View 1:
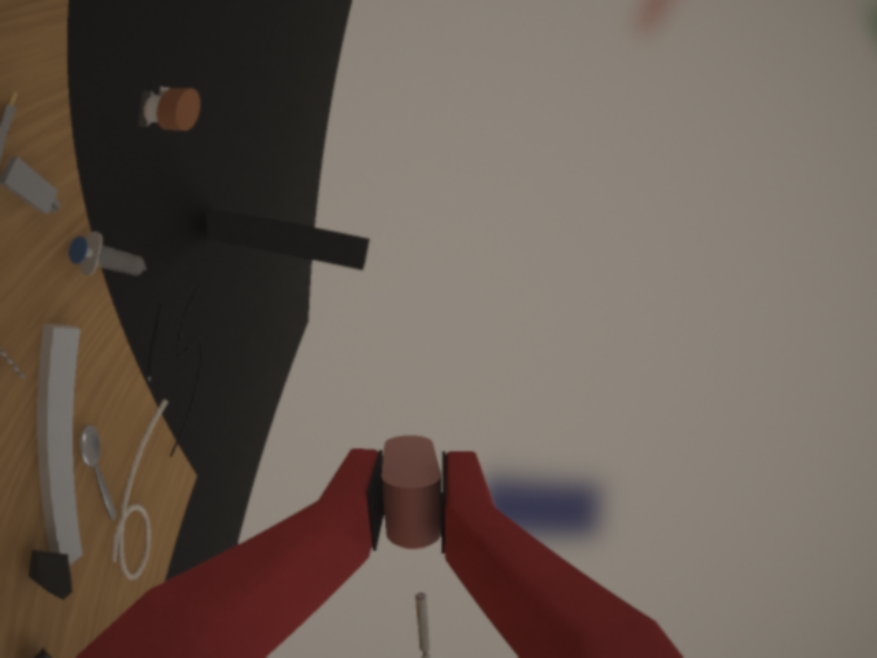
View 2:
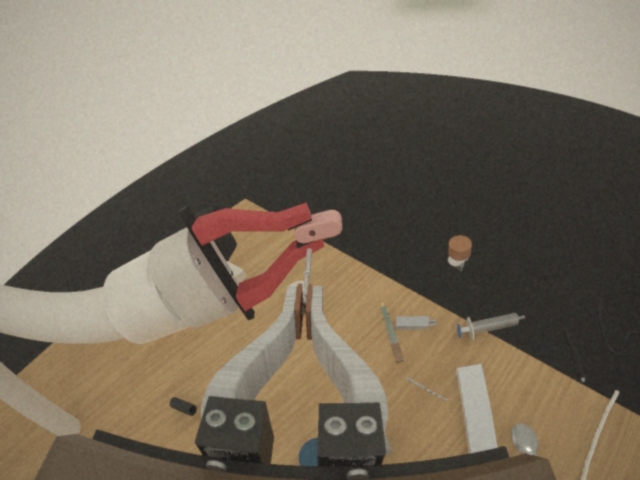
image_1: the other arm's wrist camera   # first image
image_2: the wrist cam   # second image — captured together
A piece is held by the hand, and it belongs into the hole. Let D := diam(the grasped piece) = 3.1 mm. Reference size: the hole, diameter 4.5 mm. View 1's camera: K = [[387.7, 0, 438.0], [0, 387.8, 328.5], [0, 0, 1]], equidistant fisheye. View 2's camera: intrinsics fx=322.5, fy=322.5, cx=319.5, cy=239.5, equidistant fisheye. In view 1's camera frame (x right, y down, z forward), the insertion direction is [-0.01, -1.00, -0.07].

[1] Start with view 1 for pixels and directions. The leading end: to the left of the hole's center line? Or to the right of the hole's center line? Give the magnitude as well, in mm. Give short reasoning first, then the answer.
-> Leading end at (420, 595), hole at (412, 523)
Gap along the axis ≈ 24.6 mm
Pushed straight in, it lands at (417, 523)
Its miss has a component of 5.3 px to the right
Scale that way ≈ 4.15 px/mm
Offset = 5.3 / 4.15 = 1.3 mm
Answer: 1.3 mm right
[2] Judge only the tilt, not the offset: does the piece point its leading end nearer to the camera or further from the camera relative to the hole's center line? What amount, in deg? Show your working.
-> Leading end at (420, 595)
20 mm back along its center line: (424, 638)
If it were straight, that would be at (423, 639)
The difference has a component of 1.3 px further from the camera
At about 2.32 px/mm, that's 1.3 / 2.32 = 0.6 mm
Its back end leans asin(0.6 / 20) = 2° that way, so its leading end points nearer to the camera
Answer: 2° nearer
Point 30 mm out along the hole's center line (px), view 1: (416, 608)
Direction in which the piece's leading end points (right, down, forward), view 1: [-0.02, -1.00, -0.10]
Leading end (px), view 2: (309, 250)
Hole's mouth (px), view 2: (312, 233)
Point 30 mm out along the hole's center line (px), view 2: (309, 256)
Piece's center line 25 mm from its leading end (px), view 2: (307, 273)
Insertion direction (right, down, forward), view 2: [0.03, -0.46, 0.89]
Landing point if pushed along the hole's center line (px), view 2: (311, 231)
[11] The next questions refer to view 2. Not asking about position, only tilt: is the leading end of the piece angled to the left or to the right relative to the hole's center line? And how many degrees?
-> 1° left
